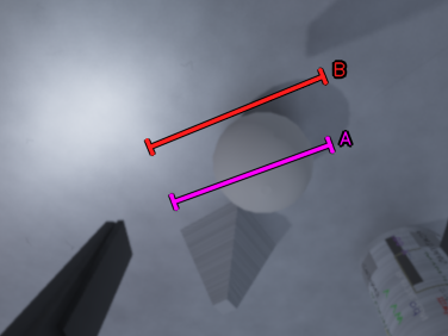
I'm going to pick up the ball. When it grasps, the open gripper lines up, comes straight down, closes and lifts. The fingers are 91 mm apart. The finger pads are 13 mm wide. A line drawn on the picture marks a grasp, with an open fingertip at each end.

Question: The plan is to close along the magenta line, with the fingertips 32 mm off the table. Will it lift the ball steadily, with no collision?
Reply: Yes
